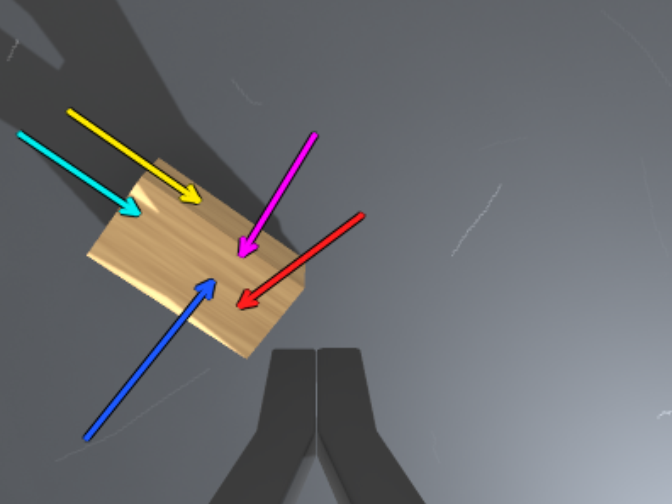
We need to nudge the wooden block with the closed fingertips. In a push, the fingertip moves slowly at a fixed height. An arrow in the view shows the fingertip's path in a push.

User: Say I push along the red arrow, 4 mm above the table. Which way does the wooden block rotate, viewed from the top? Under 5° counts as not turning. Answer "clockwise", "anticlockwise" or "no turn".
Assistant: clockwise

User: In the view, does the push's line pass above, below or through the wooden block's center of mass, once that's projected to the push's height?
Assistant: Below it

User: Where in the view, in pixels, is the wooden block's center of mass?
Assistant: (202, 257)

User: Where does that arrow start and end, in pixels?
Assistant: From (361, 215) to (240, 305)
